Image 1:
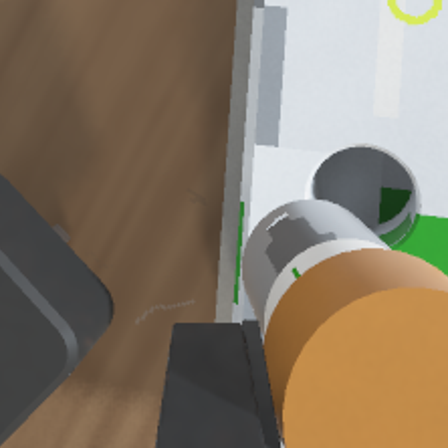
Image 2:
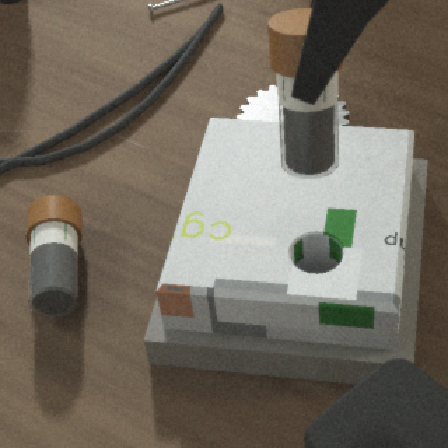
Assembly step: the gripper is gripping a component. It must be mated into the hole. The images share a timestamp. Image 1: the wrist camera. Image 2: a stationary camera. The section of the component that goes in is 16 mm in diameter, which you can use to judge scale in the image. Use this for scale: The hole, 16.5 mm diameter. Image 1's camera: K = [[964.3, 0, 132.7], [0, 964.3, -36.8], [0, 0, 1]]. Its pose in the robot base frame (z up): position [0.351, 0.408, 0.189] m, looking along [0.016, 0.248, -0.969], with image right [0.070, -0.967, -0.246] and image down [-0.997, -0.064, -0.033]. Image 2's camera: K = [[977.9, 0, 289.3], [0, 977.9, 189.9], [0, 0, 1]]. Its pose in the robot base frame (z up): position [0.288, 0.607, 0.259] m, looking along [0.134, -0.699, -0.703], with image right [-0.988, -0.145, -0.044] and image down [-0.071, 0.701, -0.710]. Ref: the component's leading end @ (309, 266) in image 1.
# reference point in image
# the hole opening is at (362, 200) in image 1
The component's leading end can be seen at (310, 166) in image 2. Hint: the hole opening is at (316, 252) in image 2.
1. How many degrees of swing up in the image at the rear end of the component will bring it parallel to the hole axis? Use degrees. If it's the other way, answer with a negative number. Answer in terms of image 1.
-1
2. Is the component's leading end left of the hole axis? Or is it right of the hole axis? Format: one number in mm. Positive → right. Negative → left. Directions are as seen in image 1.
-5.4
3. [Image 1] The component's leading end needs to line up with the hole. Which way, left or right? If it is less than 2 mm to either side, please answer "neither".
right
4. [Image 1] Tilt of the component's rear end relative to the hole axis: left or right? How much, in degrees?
right, 14°
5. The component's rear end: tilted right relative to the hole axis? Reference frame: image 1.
yes
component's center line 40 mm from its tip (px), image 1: (405, 408)
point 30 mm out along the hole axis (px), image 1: (358, 248)
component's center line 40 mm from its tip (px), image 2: (305, 29)
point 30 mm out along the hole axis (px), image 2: (314, 183)
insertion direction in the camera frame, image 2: [0.04, 0.71, 0.70]
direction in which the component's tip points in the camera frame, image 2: [0.04, 0.86, 0.51]
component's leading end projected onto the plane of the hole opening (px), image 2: (314, 265)
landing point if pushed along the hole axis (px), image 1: (327, 195)
